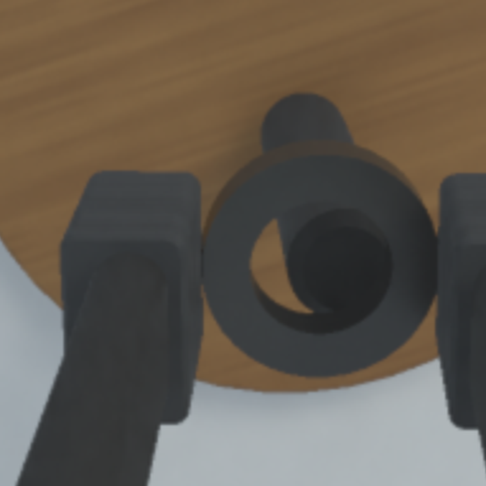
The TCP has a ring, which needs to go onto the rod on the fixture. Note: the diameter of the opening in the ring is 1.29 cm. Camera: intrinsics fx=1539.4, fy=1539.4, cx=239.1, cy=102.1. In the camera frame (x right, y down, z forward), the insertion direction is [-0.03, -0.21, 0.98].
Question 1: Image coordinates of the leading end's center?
x=317, y=249

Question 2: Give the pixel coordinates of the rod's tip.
x=346, y=269

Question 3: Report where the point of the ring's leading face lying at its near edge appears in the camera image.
x=285, y=143

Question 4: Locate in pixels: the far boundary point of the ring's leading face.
x=347, y=350

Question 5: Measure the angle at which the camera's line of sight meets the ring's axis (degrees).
22

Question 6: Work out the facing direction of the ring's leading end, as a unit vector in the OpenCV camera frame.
[-0.04, -0.28, 0.96]

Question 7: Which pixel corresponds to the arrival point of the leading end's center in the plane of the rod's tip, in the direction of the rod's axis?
x=315, y=242

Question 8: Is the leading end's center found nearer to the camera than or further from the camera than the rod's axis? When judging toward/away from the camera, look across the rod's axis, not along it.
Nearer

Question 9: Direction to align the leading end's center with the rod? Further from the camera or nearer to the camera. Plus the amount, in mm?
3.4 mm further

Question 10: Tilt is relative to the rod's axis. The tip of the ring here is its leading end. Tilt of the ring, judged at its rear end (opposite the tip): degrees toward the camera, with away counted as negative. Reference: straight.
-4°

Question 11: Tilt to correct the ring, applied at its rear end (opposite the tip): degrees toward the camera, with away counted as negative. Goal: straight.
4°
